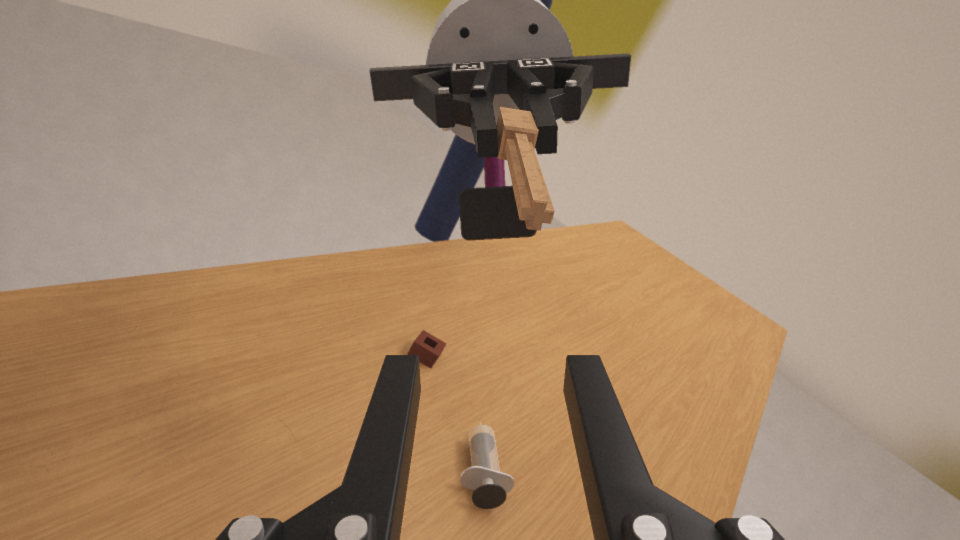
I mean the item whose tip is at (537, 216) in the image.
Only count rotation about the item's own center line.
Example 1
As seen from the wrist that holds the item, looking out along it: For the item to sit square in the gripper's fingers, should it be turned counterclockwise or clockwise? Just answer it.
clockwise
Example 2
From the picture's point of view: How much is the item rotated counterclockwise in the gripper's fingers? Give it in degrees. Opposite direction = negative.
-12
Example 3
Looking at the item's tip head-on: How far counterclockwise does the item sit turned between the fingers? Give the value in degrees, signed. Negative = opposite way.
-12
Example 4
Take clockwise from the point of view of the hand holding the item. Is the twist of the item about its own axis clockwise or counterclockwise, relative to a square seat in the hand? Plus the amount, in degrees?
counterclockwise, 12°
